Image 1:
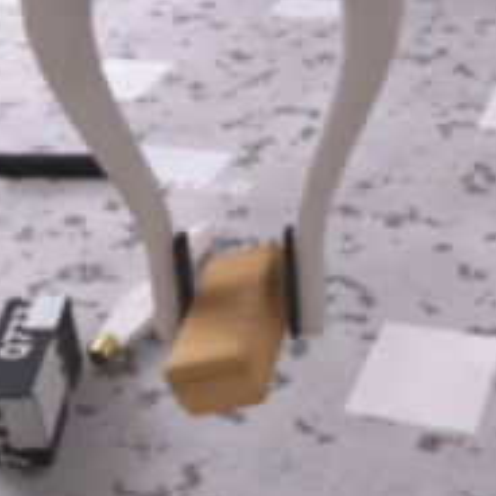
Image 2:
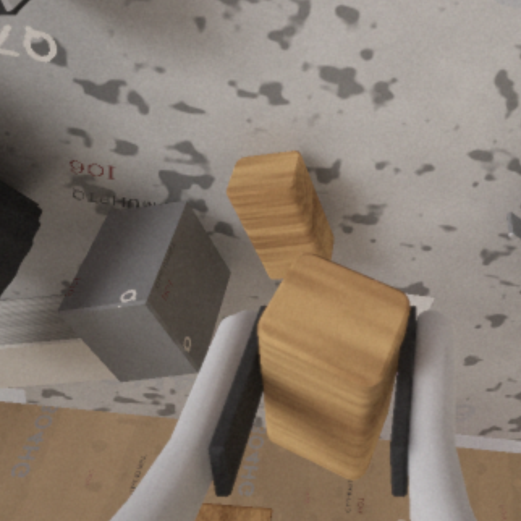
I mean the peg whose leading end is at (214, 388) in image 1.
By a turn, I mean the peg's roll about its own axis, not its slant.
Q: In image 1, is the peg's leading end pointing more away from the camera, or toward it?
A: Toward
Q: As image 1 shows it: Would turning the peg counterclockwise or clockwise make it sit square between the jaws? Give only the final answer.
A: Clockwise
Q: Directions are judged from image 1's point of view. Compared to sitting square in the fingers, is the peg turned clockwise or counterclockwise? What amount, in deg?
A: Counterclockwise, 18.7 deg
